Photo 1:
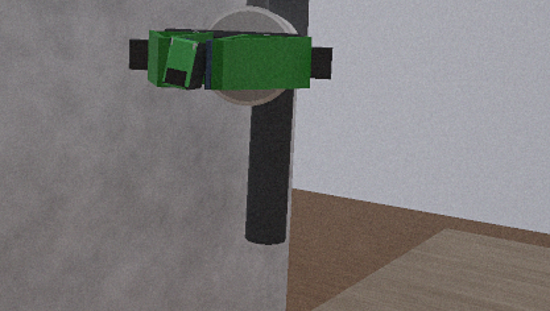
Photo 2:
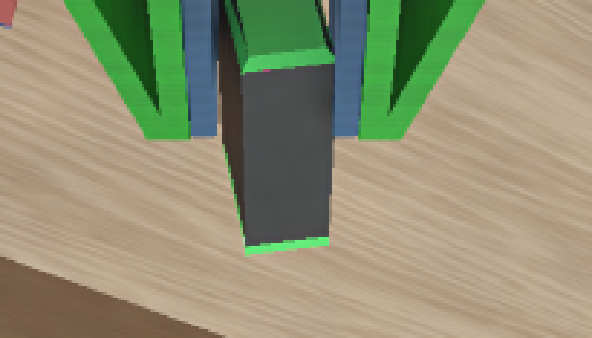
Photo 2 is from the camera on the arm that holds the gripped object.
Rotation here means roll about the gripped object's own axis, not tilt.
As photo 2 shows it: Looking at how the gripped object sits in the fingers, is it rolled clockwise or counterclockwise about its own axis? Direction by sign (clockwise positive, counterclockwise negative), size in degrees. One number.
-10

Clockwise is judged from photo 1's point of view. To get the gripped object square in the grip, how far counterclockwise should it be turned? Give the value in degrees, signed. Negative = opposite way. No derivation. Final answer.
10

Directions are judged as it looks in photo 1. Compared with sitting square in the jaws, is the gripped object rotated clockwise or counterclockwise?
Clockwise
